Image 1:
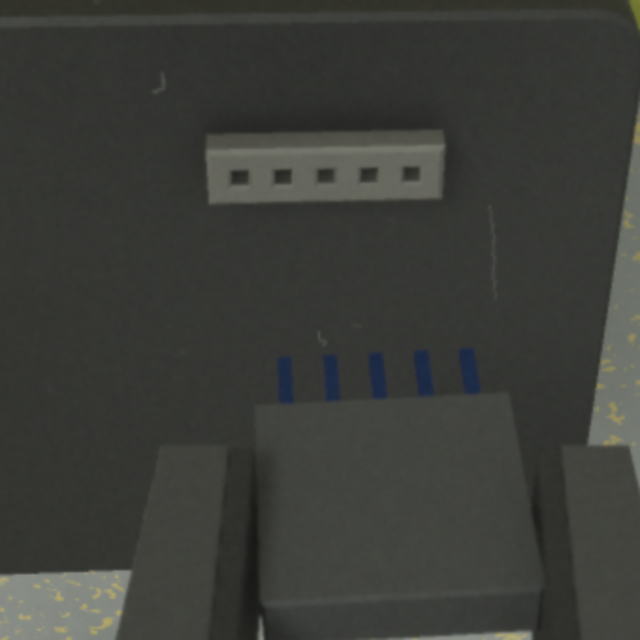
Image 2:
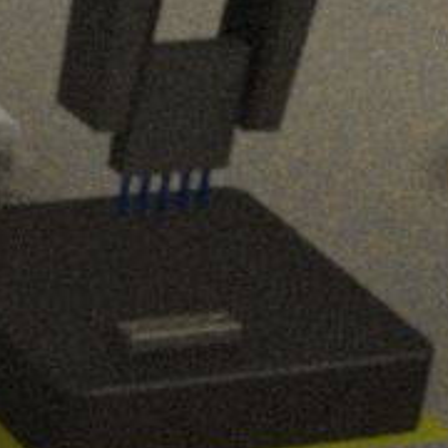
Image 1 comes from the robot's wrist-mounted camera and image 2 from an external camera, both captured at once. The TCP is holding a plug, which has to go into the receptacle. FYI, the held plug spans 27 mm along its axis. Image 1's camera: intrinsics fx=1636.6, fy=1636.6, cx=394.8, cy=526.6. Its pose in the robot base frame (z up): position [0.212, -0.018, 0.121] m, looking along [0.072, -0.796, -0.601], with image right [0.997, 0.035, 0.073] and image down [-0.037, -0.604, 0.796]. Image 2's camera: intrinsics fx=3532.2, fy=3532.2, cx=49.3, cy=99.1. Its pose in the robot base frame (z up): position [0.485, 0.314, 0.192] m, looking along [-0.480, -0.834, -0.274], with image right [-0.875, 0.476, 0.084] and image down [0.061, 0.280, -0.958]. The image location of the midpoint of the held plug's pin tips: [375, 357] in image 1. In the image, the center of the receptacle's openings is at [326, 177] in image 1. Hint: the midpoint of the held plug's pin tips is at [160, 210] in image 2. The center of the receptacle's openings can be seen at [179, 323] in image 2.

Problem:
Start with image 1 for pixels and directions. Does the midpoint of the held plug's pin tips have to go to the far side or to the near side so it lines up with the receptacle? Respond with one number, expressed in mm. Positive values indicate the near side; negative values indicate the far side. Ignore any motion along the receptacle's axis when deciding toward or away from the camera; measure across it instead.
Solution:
5.7

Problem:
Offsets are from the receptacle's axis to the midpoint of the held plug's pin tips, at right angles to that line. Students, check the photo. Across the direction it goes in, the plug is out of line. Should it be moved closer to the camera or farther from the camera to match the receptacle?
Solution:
Closer

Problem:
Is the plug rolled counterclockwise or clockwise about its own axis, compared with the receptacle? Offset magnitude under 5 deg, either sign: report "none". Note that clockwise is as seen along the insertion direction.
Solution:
none

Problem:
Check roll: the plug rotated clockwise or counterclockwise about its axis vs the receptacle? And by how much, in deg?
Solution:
counterclockwise, 2 deg

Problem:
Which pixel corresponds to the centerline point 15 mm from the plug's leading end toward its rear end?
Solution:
[390, 495]

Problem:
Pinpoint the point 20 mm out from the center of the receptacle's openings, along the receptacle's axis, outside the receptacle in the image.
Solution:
[339, 334]

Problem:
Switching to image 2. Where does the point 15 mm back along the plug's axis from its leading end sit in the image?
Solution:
[176, 118]

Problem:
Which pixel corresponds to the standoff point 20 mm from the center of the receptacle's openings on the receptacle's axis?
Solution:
[200, 201]

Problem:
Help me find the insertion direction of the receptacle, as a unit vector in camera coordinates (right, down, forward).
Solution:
[-0.14, 0.92, 0.37]

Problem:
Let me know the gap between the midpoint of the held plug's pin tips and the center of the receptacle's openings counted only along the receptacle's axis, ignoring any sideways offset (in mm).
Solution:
16.2 mm

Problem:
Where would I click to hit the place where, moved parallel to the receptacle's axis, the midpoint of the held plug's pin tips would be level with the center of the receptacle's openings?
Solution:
[144, 308]

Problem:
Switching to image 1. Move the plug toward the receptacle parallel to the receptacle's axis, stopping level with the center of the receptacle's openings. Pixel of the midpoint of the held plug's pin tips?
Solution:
[362, 232]

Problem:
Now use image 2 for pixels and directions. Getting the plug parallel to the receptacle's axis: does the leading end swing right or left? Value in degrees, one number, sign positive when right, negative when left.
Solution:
0

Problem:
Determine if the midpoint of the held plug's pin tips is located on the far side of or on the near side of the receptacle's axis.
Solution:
far side

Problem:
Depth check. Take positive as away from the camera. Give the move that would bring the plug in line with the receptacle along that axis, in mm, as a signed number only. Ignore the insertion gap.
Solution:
-2.9
